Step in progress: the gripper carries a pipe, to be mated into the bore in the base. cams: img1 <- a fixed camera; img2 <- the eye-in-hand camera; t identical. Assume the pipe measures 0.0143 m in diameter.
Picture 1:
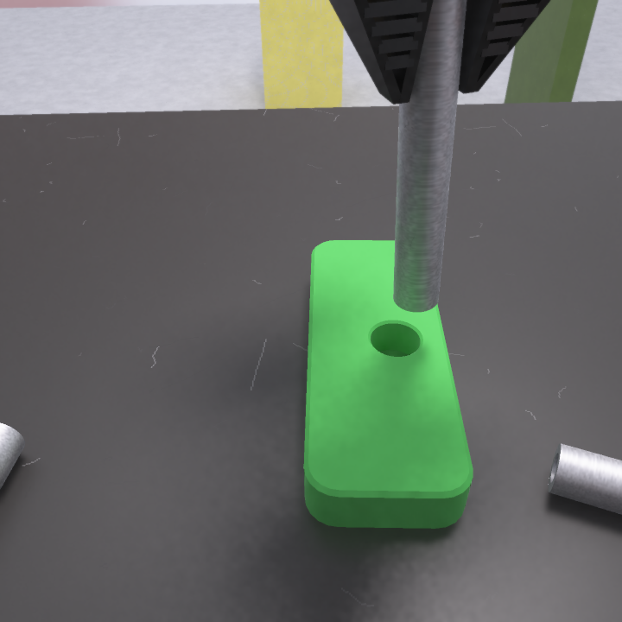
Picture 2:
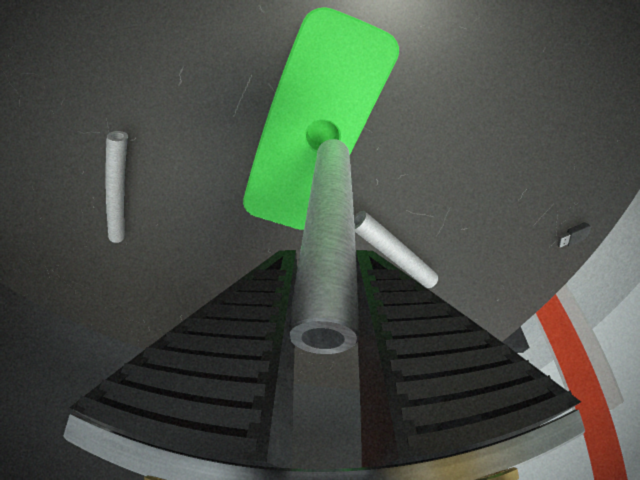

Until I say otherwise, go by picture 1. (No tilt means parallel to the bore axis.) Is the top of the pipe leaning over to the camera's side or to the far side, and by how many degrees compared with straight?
To the camera's side, 2 degrees.
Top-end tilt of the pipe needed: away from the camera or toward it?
The top end needs tilting 2° away from the camera.
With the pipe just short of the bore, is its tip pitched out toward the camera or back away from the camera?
Back away from the camera
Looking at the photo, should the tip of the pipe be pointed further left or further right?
It should be pointed further left.
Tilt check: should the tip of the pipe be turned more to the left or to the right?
left
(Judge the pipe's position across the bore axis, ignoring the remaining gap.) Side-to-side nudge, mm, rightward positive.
-5 mm
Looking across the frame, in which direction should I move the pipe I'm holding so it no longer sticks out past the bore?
To the left.
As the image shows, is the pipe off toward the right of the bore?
Yes
